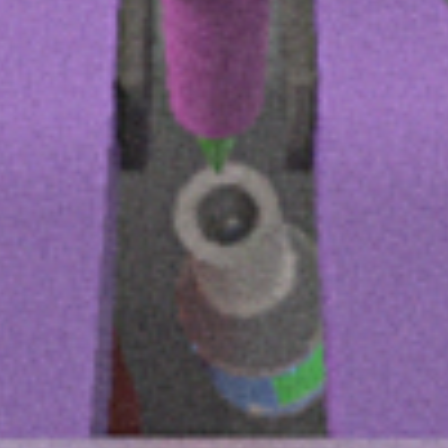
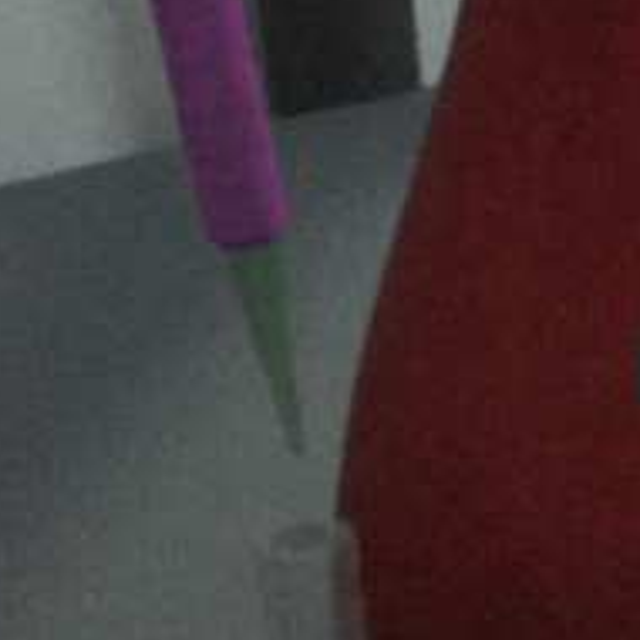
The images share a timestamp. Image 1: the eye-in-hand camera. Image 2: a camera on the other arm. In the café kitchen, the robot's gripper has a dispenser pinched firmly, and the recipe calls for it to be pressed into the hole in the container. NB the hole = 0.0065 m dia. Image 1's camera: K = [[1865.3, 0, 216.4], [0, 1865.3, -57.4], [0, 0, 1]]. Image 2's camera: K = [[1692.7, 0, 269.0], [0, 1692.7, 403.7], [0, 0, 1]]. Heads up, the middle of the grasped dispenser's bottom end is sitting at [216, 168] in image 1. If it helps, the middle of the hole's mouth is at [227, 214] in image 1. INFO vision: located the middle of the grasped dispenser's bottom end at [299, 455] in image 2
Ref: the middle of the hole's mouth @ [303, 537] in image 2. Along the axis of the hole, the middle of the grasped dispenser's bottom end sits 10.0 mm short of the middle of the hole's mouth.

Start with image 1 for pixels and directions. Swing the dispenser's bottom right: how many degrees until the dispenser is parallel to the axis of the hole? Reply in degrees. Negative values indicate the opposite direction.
5
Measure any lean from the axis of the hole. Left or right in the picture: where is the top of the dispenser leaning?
Right
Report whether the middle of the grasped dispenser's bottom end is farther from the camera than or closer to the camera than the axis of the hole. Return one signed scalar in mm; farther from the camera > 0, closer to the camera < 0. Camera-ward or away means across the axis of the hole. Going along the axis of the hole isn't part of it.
2
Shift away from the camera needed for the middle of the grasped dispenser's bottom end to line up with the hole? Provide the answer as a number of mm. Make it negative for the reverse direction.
-2
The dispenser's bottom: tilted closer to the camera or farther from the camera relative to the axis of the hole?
farther
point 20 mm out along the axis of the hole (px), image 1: [208, 158]
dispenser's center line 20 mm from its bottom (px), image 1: [216, 108]
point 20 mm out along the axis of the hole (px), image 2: [279, 357]
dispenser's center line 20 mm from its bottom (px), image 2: [256, 269]
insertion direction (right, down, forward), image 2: [0.12, 0.92, 0.38]
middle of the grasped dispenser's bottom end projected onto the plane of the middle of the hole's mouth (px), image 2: [310, 544]
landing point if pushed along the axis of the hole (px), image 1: [225, 195]
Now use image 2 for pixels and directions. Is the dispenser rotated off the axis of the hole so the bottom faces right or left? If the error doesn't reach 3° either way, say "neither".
right
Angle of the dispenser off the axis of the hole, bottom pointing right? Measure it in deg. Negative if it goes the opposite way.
5
